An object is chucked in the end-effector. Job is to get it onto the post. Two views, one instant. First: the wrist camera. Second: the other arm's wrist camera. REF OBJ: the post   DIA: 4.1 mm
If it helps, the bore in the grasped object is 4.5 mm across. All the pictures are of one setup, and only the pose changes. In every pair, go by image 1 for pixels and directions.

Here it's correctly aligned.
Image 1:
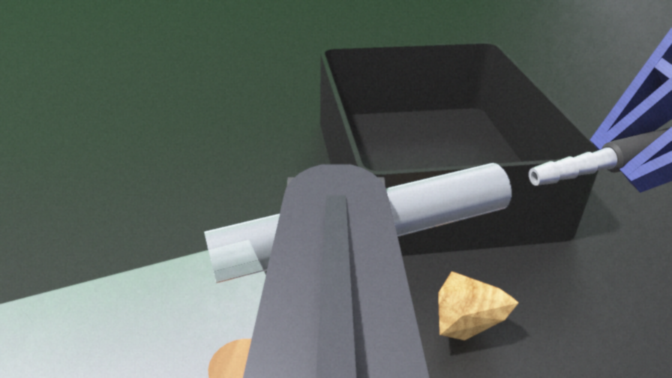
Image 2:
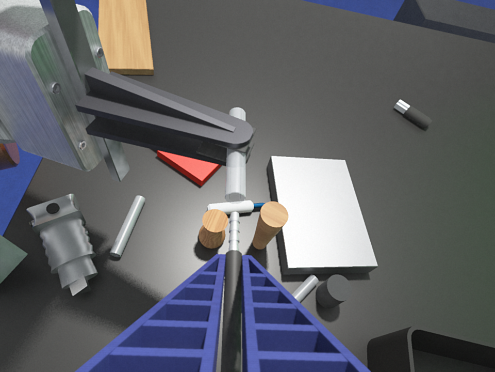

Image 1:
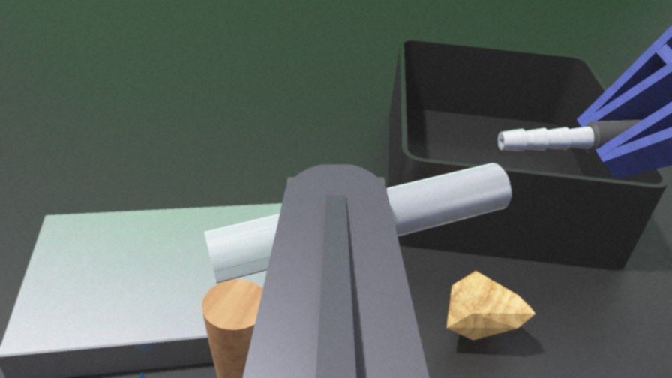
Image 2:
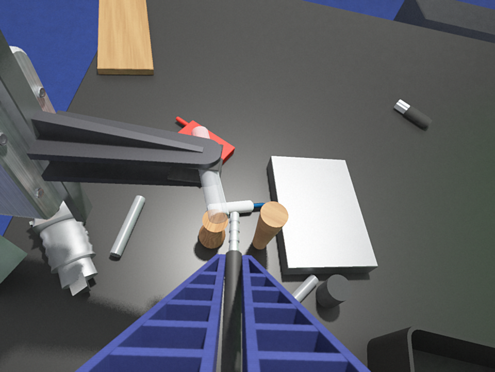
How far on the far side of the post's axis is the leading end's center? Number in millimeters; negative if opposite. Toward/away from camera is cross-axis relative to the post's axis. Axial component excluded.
-1.0
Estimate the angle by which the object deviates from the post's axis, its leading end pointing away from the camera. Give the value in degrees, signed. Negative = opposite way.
+10
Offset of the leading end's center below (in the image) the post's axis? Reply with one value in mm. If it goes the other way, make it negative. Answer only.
+8.1
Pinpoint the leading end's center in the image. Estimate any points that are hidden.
(498, 185)
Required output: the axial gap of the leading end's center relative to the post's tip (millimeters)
1.1

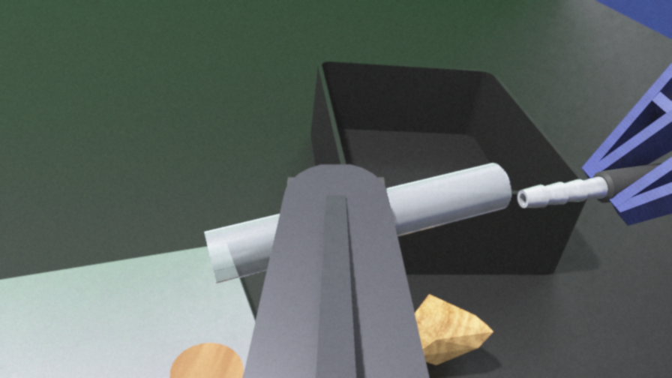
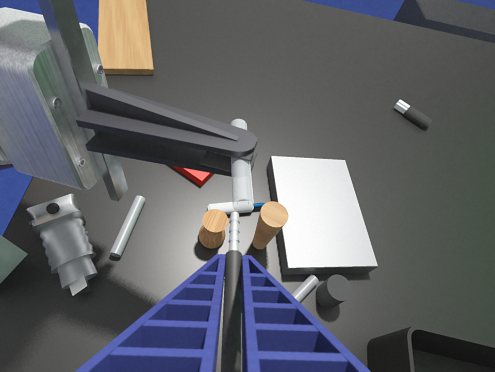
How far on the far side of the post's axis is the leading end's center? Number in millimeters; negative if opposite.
+1.6
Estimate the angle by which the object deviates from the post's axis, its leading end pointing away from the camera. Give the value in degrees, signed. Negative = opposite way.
-2
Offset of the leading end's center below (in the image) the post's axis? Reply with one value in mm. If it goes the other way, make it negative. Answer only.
-3.0
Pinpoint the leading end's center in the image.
(498, 185)
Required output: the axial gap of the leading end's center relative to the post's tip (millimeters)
3.4

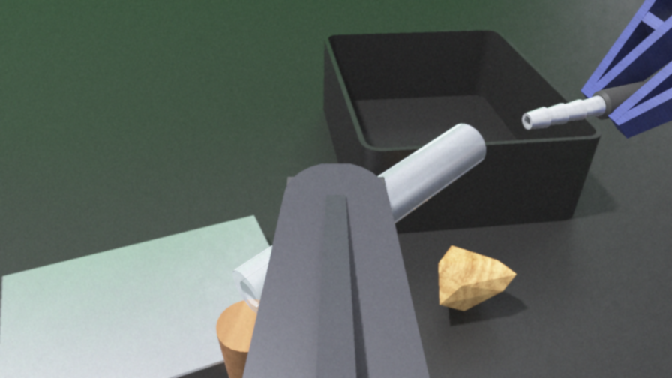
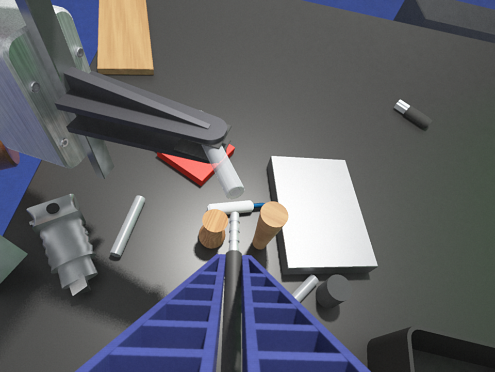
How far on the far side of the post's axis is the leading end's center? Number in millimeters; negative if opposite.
+1.9
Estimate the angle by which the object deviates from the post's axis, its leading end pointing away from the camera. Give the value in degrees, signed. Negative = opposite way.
+16
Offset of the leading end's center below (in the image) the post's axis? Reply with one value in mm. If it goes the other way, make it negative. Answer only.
+1.7
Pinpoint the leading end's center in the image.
(469, 143)
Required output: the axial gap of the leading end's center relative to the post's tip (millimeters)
12.1

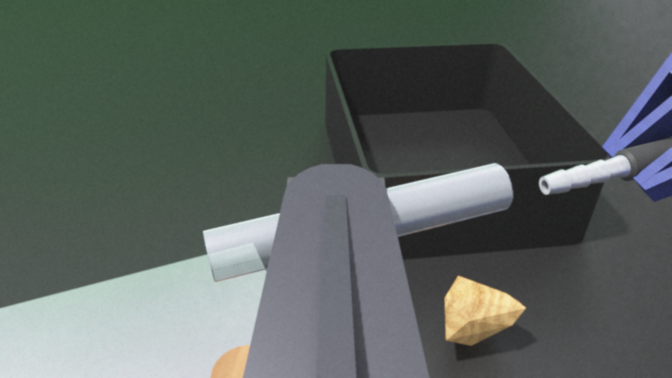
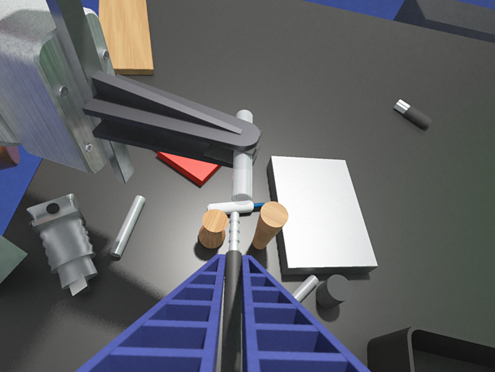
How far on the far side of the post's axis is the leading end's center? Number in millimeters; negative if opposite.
+2.0
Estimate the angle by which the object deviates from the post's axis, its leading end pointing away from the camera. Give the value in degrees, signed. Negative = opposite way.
-1
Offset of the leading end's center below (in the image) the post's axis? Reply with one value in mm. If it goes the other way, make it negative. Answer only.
-1.8
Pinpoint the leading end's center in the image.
(500, 186)
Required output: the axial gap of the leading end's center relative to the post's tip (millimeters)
7.2
